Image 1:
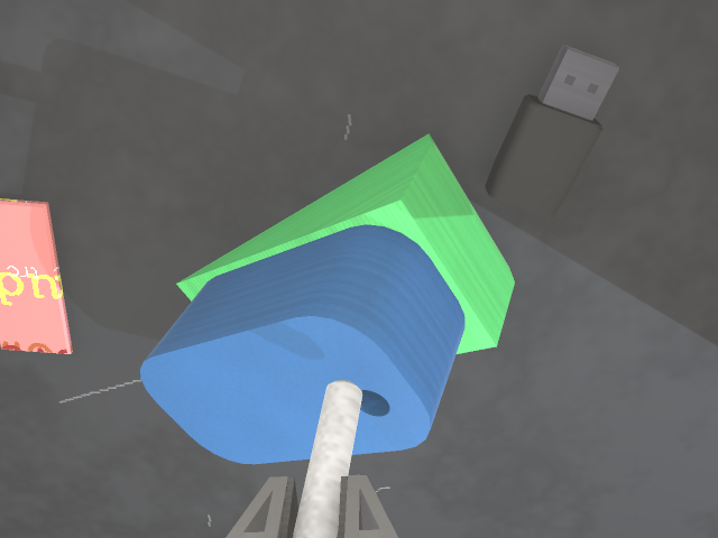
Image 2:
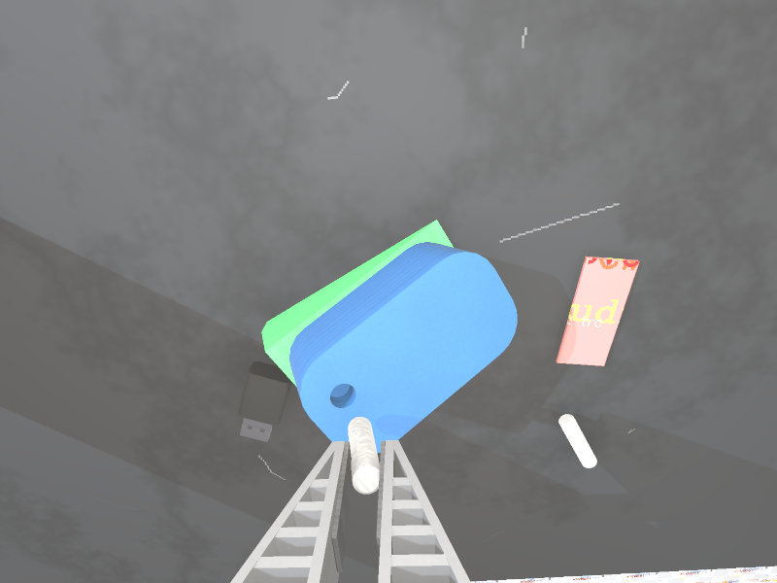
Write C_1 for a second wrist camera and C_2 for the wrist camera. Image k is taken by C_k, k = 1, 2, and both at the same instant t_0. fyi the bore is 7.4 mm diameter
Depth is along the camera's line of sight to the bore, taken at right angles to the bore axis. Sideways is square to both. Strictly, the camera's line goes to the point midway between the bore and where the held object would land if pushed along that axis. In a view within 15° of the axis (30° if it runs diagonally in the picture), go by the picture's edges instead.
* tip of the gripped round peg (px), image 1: [345, 387]
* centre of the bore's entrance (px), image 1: [371, 403]
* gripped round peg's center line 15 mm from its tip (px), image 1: [329, 464]
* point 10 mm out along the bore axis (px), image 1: [352, 445]
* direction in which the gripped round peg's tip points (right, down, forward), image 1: [0.16, -0.72, 0.67]
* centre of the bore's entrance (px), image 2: [343, 395]
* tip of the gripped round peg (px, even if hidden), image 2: [359, 426]
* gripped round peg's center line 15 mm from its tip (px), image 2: [363, 451]
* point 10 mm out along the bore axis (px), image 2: [351, 411]
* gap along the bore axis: 4.0 mm
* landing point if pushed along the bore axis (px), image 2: [356, 419]
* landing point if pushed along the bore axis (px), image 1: [353, 371]

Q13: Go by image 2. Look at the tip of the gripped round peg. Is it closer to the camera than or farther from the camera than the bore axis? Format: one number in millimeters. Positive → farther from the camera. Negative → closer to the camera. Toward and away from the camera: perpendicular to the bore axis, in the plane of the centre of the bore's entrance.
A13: 8.8

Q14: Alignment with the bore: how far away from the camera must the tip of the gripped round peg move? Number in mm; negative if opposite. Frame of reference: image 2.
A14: -8.8

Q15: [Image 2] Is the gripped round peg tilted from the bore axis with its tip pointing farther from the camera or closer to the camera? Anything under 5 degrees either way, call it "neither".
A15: farther

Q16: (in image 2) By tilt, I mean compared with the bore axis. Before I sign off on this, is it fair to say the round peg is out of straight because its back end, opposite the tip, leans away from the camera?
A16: No

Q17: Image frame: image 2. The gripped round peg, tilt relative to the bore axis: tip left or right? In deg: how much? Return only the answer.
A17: 8 degrees right
